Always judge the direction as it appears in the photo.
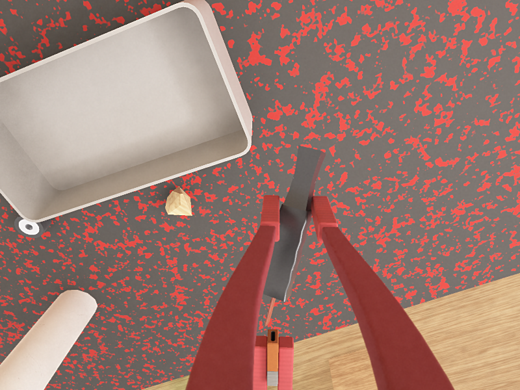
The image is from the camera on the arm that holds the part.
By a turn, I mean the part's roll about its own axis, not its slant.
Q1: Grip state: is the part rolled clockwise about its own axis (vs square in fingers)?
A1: Yes
